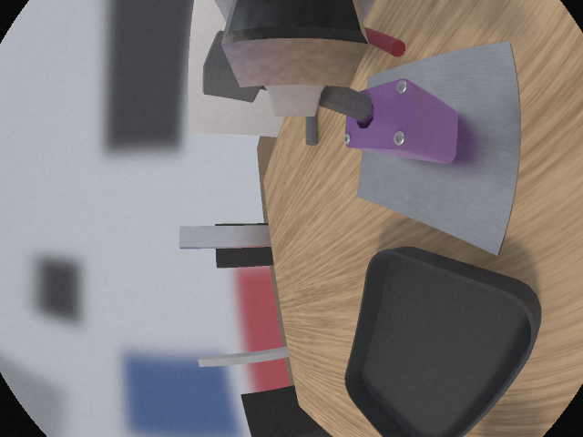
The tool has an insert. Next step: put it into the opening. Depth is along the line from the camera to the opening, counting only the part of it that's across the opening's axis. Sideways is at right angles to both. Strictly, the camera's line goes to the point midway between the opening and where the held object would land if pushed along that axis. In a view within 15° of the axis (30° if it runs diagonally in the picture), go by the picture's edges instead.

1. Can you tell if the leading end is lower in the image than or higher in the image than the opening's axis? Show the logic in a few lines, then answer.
Leading end at [363, 107], opening at [364, 114]
Gap along the axis ≈ 1.1 mm
Pushed straight in, it lands at [364, 108]
Its miss has a component of 6.1 px toward the top of the picture
Scale that way ≈ 1.61 px/mm
Offset = 6.1 / 1.61 = 3.8 mm
So: higher

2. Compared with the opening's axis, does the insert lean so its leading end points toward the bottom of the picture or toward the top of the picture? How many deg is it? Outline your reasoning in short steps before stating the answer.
Leading end at [363, 107]
50 mm back along its center line: [283, 78]
If it were straight, that would be at [281, 89]
The difference has a component of 10.6 px toward the top of the picture
At about 1.9 px/mm, that's 10.6 / 1.9 = 5.6 mm
Its tail end leans asin(5.6 / 50) = 6° that way, so its leading end points toward the bottom of the picture
So: down, 6°
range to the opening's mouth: 13.1 cm
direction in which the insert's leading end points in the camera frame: [0.92, 0.10, 0.38]
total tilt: 6°
